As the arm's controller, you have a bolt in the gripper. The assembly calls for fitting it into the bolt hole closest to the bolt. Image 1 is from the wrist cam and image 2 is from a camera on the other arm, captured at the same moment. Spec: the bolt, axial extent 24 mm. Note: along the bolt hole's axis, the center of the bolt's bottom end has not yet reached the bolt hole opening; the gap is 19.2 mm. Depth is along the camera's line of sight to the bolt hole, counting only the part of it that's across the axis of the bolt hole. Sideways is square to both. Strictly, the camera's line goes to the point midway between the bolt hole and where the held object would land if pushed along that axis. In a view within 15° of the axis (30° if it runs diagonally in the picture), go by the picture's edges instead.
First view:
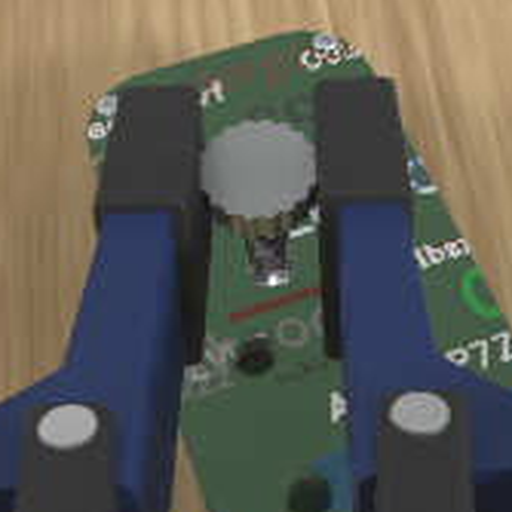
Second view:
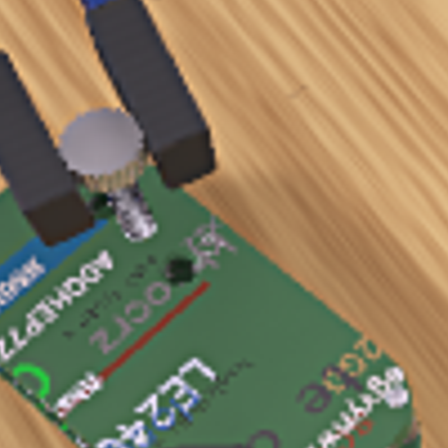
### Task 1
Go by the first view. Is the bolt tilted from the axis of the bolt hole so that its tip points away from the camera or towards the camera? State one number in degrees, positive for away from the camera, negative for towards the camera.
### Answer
1
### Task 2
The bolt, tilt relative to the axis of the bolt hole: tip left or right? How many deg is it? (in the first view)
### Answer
Right, 1°
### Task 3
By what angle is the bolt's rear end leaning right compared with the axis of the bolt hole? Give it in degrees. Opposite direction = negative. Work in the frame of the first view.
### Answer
-1
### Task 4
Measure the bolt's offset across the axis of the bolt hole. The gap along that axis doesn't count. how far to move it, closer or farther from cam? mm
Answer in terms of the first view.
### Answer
closer, 2 mm
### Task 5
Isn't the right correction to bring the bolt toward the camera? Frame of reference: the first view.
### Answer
Yes
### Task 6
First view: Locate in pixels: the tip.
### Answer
(271, 268)
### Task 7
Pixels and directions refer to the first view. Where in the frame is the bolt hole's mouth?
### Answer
(254, 353)
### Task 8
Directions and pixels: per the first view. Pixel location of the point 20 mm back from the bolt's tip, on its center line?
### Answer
(260, 185)
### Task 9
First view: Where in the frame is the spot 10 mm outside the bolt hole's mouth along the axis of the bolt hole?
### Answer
(249, 319)
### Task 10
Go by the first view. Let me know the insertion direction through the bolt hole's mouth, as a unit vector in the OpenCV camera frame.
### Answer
[0.02, 0.57, 0.82]
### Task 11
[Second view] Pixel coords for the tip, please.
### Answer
(139, 227)
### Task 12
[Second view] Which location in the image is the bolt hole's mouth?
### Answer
(178, 268)
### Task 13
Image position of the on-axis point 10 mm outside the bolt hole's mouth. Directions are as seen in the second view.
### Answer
(164, 238)
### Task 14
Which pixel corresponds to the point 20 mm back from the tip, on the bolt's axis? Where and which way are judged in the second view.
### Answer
(107, 155)
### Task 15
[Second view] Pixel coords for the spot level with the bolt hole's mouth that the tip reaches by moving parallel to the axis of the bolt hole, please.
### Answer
(167, 285)
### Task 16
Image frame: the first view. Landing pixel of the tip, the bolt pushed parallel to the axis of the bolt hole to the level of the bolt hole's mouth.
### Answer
(277, 336)
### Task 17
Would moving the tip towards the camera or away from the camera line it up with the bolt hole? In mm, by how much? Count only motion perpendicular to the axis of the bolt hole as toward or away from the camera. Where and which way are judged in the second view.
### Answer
Away, 3 mm
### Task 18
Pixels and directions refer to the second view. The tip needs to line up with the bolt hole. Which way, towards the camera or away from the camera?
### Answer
Away
